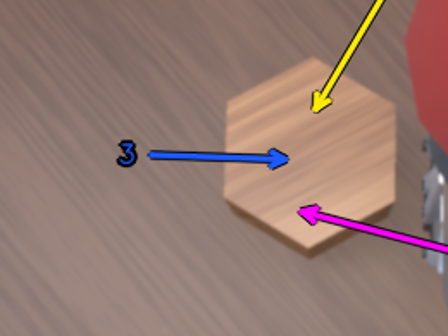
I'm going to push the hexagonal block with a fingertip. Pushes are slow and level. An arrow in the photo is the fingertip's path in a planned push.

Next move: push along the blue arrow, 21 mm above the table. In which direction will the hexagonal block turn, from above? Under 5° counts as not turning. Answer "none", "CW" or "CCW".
none
